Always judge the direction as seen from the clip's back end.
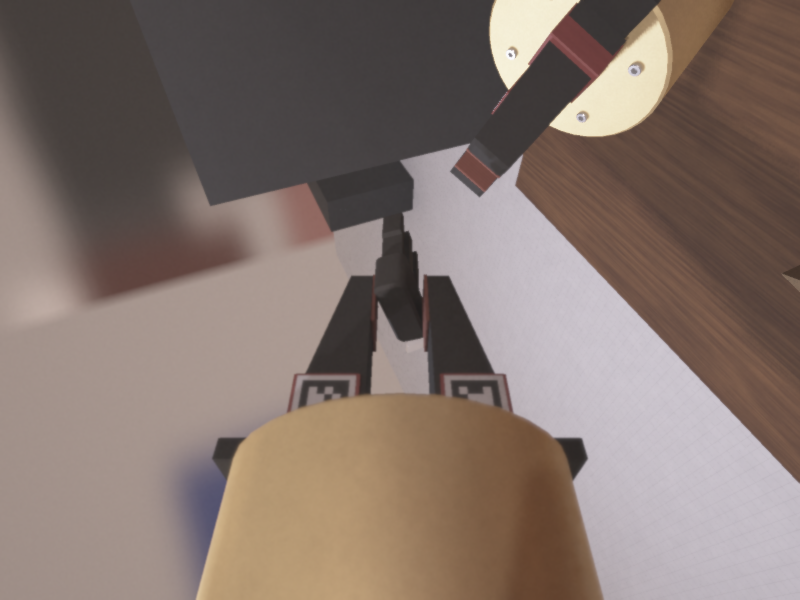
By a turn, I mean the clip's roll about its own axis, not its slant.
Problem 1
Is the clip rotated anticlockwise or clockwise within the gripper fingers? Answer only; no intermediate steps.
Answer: anticlockwise

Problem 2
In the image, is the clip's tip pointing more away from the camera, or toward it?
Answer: away

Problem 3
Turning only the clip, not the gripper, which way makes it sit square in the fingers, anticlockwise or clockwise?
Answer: clockwise
